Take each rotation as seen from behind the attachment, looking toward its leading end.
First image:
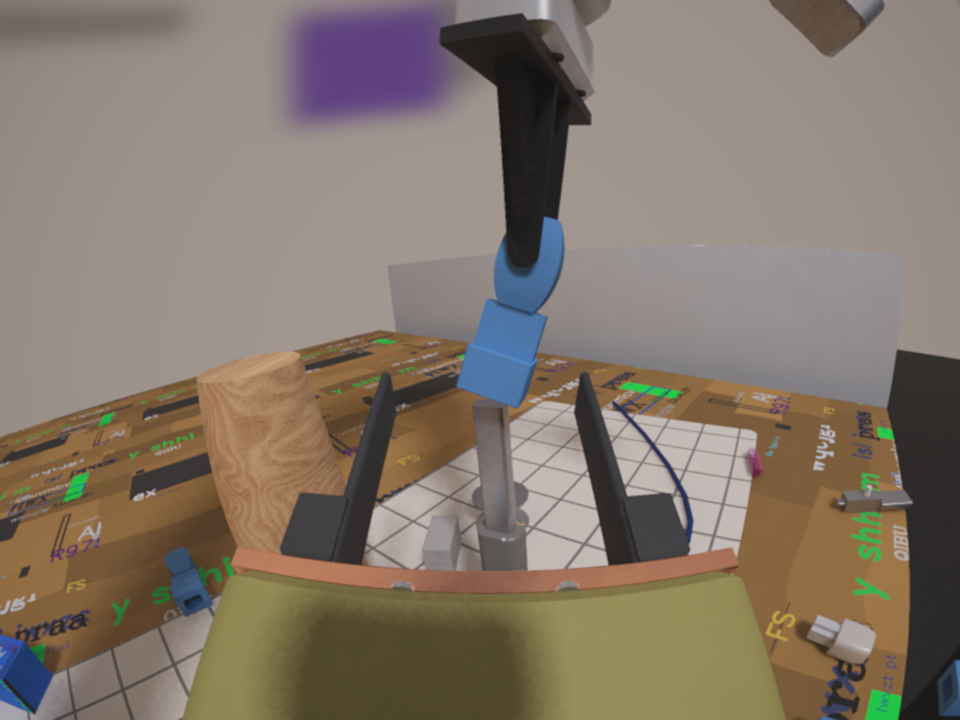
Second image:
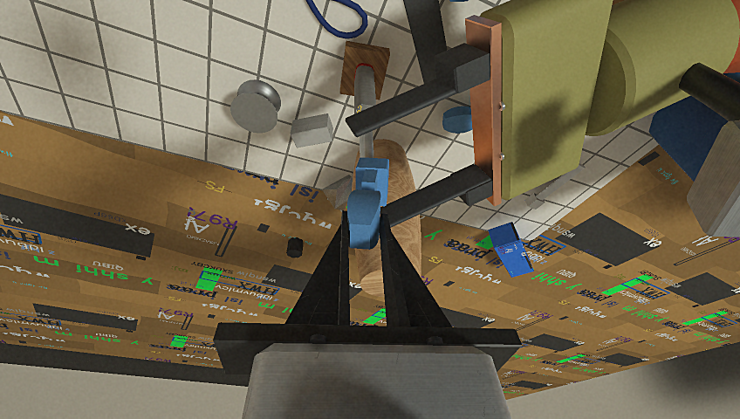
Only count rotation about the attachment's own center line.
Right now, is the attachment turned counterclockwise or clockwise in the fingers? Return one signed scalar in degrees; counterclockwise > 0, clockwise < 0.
6.6
